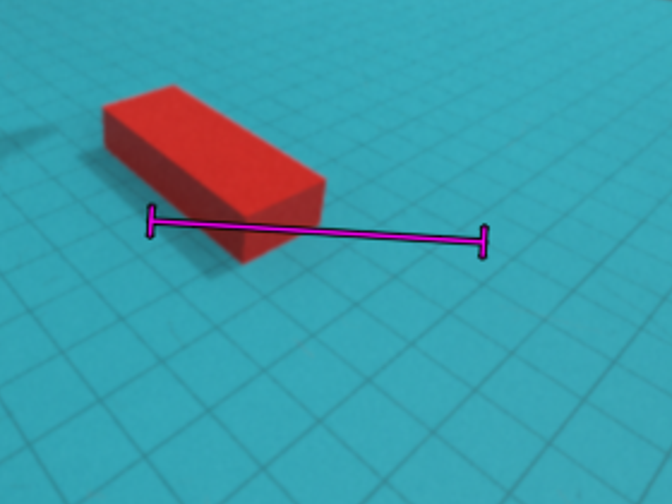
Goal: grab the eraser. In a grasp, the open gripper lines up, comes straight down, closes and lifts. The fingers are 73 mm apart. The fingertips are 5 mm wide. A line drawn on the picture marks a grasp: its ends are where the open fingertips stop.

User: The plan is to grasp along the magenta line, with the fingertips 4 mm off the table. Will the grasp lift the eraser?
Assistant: No.
